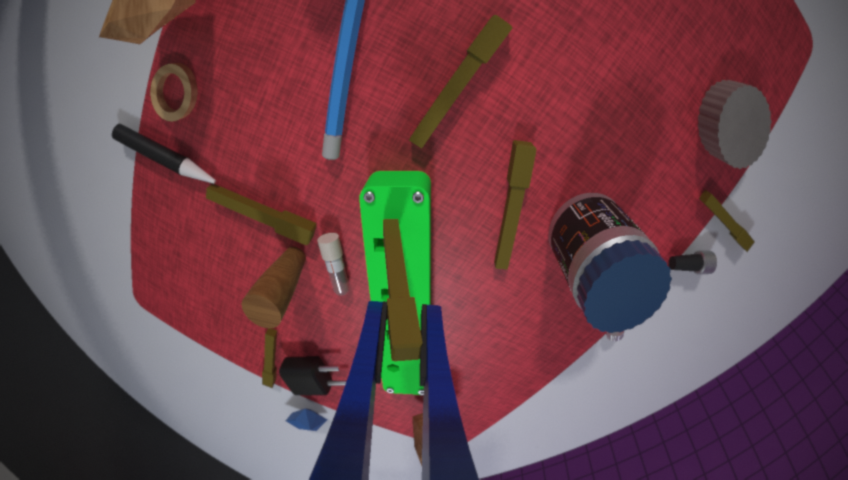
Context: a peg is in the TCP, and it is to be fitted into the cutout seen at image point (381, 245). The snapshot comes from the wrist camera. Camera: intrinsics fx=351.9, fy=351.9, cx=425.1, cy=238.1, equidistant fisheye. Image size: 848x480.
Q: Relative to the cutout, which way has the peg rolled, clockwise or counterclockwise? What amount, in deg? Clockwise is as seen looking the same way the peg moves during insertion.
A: Clockwise, 5 deg

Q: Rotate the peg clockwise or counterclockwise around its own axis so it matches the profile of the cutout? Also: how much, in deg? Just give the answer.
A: Counterclockwise, 5 deg

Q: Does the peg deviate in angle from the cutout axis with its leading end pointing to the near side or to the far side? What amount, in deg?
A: Near side, 6 deg

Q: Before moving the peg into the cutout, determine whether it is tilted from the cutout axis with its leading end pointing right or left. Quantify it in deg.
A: Left, 14 deg

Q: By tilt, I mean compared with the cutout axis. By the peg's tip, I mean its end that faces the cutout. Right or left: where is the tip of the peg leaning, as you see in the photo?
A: left

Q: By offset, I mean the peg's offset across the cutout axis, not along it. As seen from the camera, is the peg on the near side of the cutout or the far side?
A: near

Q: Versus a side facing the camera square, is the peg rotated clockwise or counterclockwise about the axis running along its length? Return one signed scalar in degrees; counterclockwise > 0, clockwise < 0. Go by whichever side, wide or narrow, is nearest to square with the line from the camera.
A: -7
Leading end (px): (390, 225)
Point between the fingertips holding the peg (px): (404, 307)
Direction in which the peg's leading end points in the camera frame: [-0.15, -0.63, 0.76]
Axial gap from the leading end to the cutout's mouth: 1.6 mm
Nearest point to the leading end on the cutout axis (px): (380, 246)
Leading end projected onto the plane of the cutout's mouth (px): (390, 223)
